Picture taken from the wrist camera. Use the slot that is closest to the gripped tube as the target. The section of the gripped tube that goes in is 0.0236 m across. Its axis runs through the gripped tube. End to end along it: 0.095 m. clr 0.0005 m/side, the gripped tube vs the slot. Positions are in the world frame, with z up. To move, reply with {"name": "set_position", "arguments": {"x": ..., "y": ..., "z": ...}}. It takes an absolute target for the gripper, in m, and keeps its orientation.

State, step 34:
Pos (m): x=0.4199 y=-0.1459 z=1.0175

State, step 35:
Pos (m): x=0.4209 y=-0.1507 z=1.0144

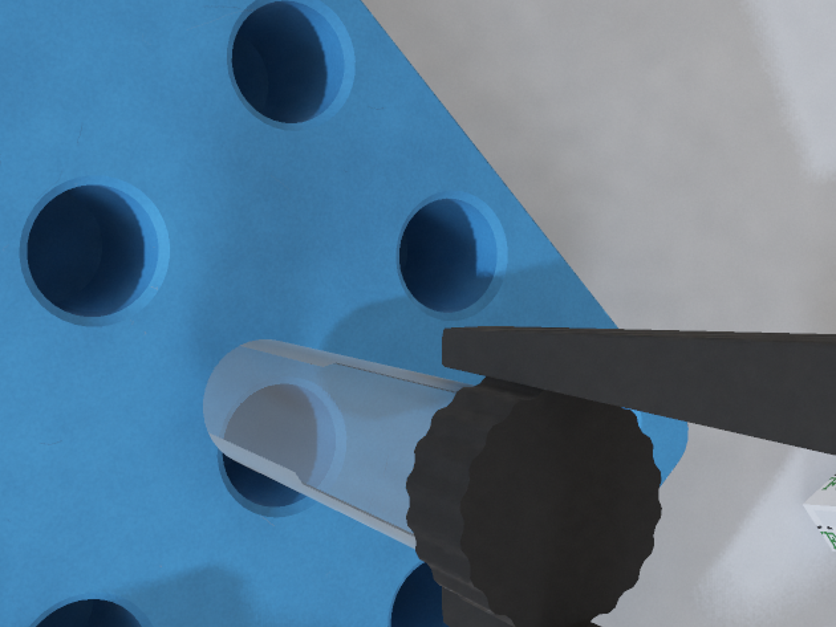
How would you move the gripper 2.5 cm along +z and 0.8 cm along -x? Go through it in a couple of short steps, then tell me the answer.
Now at x=0.4209 y=-0.1507 z=1.0144
Move by x=-0.0080 y=0.0000 z=0.0250
x: 0.4209 - 0.0080 = 0.4129
y: -0.1507 + 0.0000 = -0.1507
z: 1.0144 + 0.0250 = 1.0394
So: {"name": "set_position", "arguments": {"x": 0.4129, "y": -0.1507, "z": 1.0394}}
